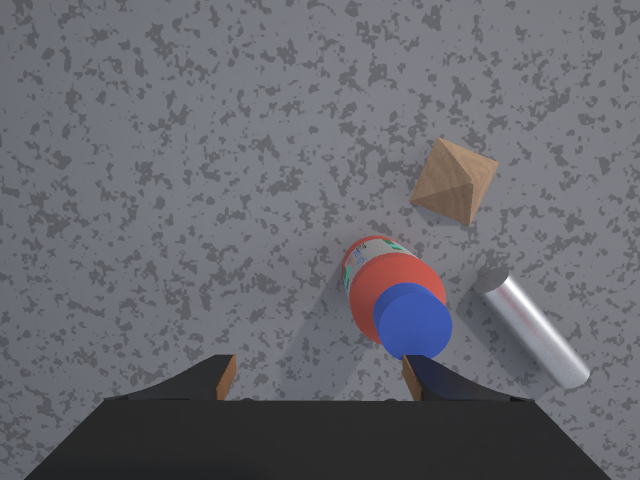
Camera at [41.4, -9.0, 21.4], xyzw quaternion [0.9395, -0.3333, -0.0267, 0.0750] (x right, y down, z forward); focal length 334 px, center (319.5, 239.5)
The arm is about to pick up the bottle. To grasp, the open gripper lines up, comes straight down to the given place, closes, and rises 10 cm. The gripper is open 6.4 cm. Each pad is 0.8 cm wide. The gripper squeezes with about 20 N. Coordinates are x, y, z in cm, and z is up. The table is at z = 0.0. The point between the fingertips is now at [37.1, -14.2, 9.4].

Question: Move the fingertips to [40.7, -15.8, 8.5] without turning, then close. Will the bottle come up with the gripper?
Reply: Yes
